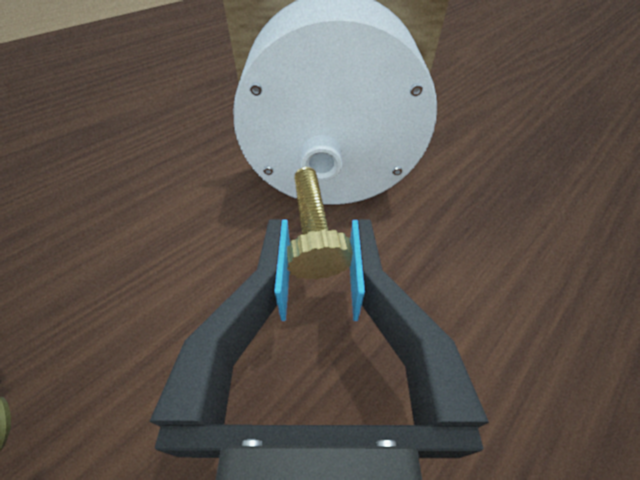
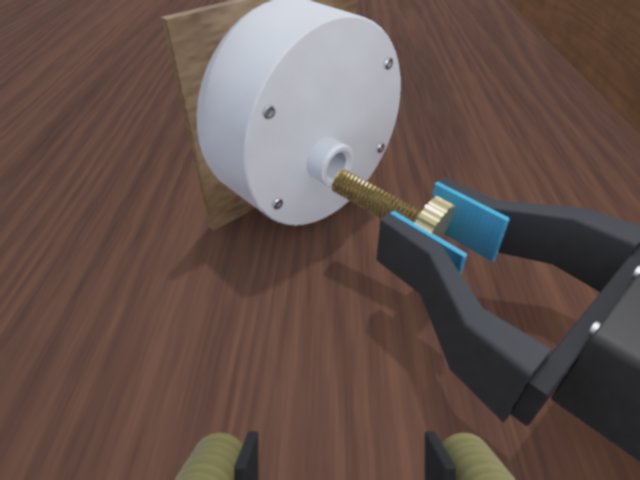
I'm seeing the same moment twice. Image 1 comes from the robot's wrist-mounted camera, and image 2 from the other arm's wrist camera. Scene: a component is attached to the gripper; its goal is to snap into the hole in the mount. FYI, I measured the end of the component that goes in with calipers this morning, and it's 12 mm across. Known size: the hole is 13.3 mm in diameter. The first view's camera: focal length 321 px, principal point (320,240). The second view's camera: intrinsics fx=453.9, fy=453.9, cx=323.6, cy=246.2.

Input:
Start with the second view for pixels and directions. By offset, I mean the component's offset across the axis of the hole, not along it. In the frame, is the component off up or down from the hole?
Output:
down

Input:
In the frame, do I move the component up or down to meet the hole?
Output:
up

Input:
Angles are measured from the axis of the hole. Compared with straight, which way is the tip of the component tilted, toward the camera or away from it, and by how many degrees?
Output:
Toward the camera, 11°

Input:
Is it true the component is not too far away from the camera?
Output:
Yes

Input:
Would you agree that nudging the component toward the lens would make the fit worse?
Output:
Yes
